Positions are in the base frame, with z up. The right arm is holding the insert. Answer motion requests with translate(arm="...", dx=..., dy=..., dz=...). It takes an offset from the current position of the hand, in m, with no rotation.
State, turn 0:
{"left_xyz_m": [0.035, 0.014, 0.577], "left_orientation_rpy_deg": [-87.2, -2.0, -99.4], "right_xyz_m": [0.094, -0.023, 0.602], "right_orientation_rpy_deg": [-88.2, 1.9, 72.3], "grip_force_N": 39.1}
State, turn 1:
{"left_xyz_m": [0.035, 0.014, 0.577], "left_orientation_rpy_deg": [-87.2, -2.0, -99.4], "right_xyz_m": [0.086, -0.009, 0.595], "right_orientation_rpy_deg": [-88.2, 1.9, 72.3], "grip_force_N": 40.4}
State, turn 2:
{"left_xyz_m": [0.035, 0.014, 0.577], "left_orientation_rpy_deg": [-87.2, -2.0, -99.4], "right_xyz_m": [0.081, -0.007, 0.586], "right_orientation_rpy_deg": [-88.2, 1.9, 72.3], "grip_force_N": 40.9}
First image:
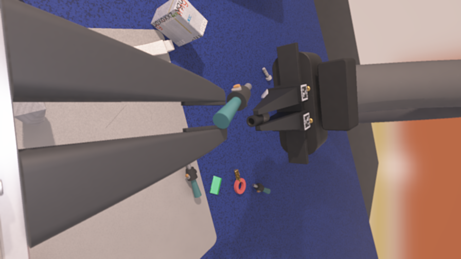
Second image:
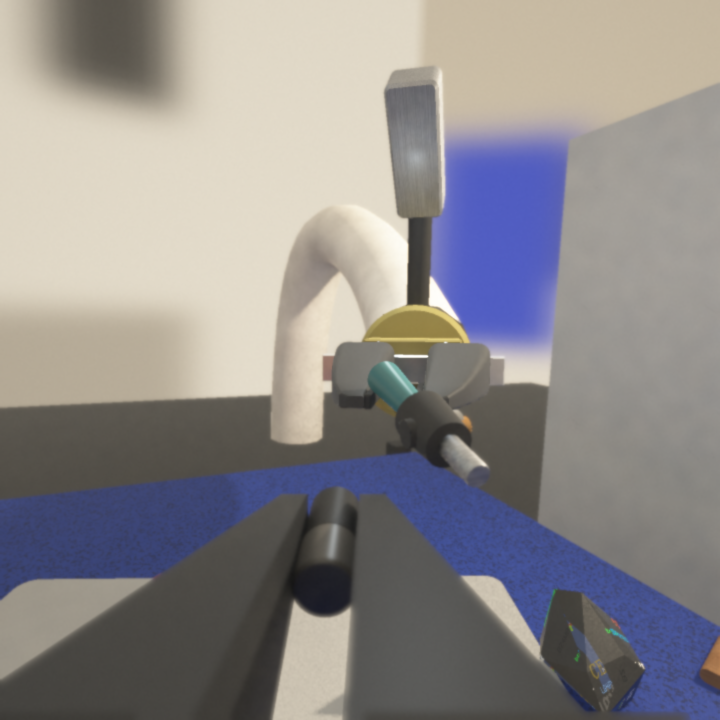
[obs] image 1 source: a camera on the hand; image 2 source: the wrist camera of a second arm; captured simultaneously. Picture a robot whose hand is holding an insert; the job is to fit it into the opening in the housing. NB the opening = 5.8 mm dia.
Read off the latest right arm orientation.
[-88.2, 1.9, 72.3]
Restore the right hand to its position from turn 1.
translate(arm="right", dx=0.005, dy=-0.002, dz=0.009)
